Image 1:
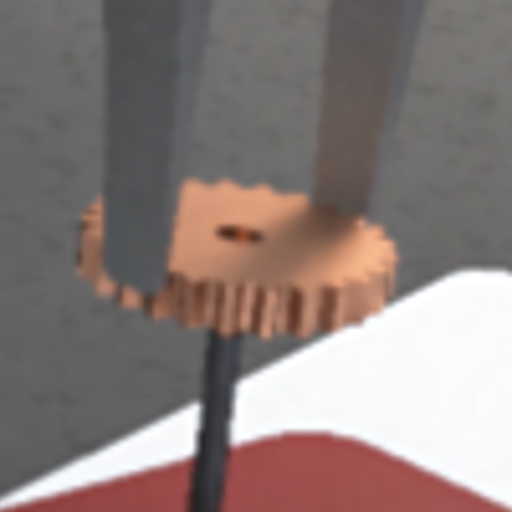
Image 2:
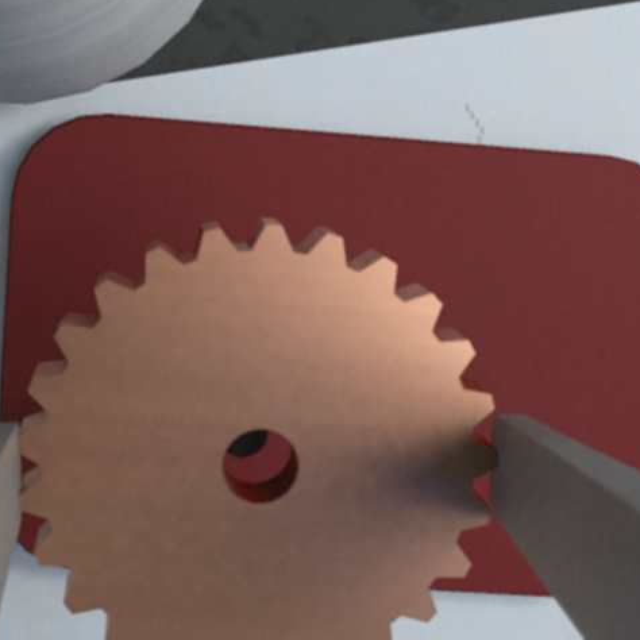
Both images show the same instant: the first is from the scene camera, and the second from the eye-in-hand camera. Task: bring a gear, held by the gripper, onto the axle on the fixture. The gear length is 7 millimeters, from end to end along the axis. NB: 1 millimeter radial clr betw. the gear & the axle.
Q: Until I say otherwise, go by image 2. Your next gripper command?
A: It's lined up and straight, so push it straight on.
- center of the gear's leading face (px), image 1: (233, 280)
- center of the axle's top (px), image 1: (226, 331)
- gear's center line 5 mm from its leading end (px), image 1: (237, 248)
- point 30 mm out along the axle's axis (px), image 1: (251, 137)
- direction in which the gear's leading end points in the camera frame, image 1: [-0.09, 0.93, 0.35]
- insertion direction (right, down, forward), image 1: [-0.09, 0.93, 0.35]
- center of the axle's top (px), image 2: (242, 432)
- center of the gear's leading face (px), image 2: (254, 447)
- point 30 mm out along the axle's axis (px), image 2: (269, 519)
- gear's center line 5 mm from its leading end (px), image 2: (258, 460)
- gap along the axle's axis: 7.7 mm
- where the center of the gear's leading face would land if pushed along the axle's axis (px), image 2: (248, 428)
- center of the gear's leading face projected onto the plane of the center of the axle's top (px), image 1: (226, 329)
